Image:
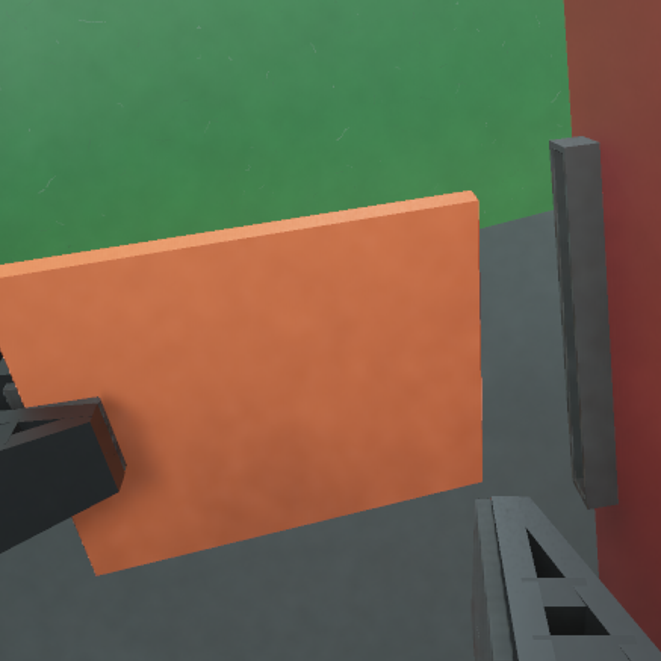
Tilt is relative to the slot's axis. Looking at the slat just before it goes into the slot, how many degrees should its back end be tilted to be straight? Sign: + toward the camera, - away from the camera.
-6°
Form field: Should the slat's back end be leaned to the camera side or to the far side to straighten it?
The back end should be leaned 6° to the far side.
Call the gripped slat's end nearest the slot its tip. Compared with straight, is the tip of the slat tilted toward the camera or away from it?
The tip is tilted 6° away from the camera.
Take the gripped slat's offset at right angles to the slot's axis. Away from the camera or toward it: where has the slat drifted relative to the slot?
Away from it
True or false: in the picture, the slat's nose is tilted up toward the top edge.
True
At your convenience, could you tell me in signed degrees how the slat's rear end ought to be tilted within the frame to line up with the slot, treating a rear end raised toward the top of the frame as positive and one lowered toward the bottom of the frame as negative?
+3°
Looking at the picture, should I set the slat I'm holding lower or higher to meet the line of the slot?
higher
